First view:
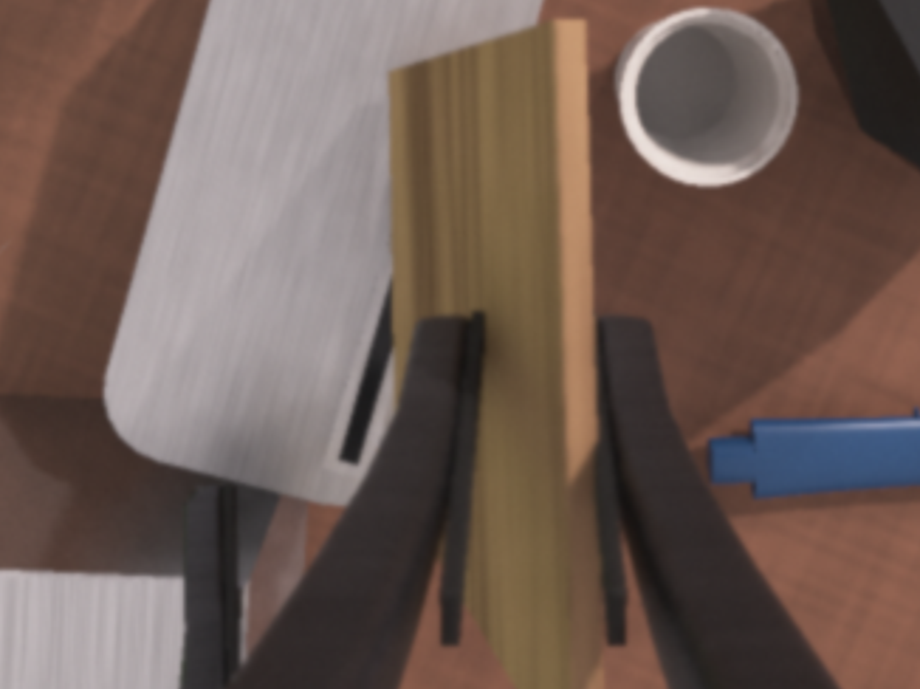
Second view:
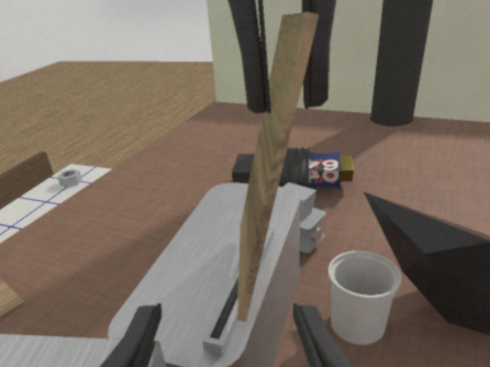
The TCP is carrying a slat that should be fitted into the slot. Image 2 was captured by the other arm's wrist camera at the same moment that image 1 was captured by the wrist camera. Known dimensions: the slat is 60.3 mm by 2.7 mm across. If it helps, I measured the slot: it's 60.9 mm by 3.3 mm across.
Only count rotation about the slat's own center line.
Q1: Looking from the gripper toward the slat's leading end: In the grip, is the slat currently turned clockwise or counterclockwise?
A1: Counterclockwise
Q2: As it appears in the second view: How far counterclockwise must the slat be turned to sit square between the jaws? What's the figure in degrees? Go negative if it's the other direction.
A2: -1.5
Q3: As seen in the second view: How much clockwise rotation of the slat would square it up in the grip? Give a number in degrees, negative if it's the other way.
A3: 1.5
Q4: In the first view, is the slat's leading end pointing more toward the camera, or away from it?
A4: Away
